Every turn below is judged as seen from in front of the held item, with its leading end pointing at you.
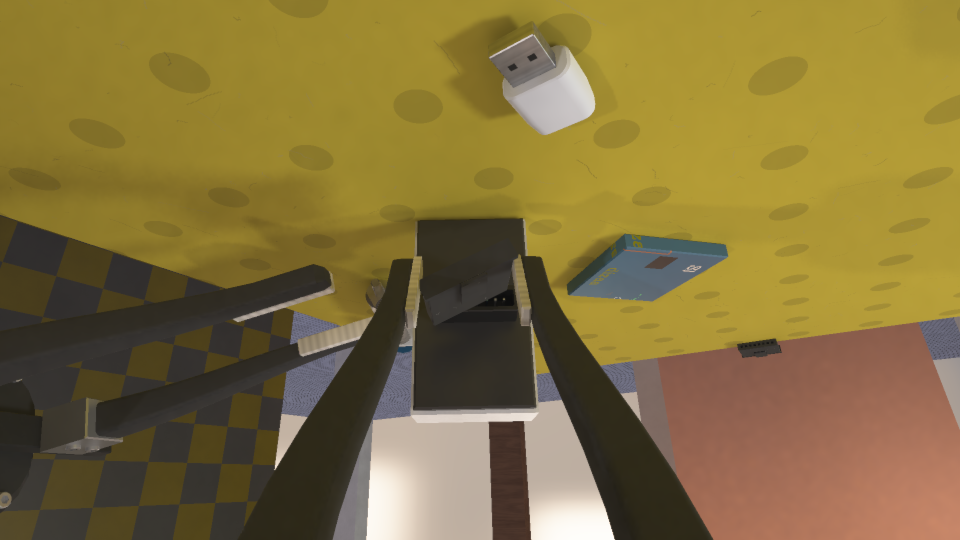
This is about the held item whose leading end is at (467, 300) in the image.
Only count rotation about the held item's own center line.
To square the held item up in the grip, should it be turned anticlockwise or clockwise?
anticlockwise

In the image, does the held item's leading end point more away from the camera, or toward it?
away

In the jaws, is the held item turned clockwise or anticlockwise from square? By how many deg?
clockwise, 26.2°
